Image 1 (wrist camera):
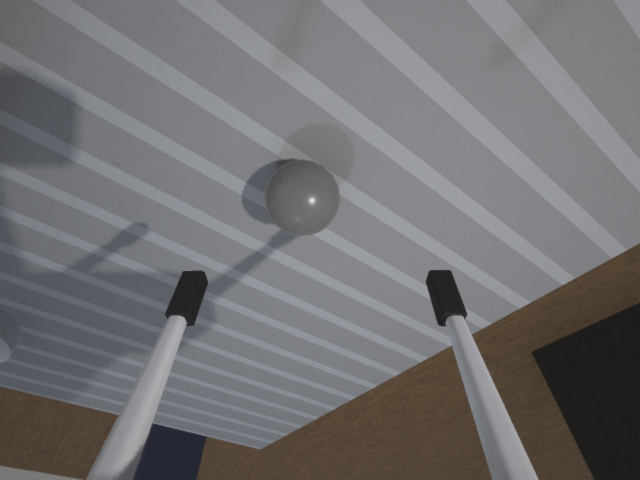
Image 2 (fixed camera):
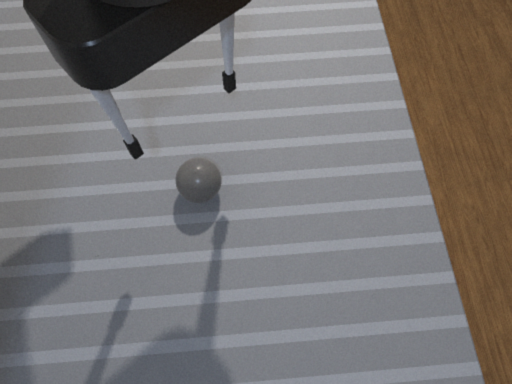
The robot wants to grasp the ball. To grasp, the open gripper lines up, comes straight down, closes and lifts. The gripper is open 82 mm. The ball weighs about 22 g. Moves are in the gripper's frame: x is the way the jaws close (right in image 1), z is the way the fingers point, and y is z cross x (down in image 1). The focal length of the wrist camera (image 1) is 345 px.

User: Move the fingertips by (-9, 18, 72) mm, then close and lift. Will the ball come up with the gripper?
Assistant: Yes

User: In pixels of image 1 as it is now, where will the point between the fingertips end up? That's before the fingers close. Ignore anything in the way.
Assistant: (304, 203)

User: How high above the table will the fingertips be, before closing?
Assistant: 19 mm

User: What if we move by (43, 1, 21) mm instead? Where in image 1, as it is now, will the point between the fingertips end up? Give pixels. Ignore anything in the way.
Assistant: (419, 240)

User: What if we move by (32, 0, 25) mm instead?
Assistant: (392, 232)

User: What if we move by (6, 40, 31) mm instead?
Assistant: (331, 283)

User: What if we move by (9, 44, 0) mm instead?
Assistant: (337, 341)

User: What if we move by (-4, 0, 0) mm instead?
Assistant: (304, 275)

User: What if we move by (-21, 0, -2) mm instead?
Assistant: (260, 281)

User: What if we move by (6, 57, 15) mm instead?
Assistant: (330, 329)

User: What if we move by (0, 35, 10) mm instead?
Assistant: (318, 311)
